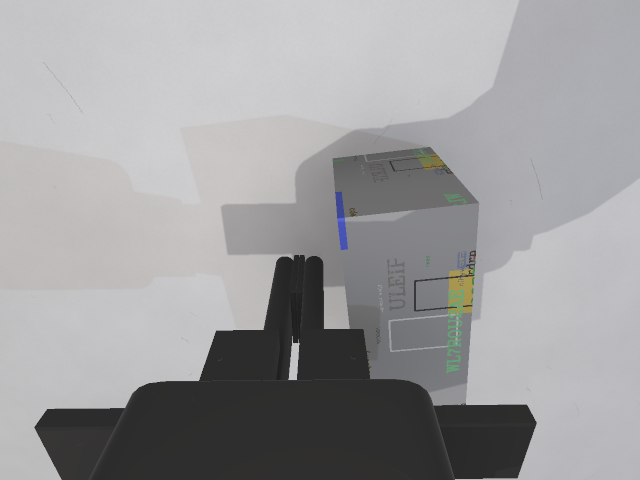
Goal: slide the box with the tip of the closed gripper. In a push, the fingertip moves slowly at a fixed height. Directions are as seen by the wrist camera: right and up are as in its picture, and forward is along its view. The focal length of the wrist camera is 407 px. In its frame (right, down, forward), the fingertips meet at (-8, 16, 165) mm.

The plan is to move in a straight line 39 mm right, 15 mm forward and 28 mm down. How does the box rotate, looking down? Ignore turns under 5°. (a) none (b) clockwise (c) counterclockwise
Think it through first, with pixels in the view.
The push goes from (300, 279) to (391, 340).
In the view, it goes mostly right.
The center of mass is at (396, 290). Projected to the push's height, it's at (391, 271).
The push's line passes below the center of mass.
Pushing right, below the center of mass, turns it counterclockwise.
Answer: c
